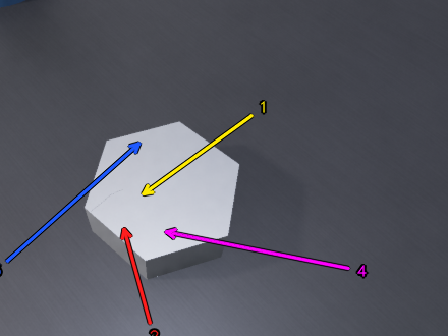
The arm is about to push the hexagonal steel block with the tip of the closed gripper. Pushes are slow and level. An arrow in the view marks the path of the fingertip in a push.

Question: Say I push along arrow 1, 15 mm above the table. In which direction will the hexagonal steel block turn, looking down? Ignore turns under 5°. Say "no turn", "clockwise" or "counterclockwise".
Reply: counterclockwise
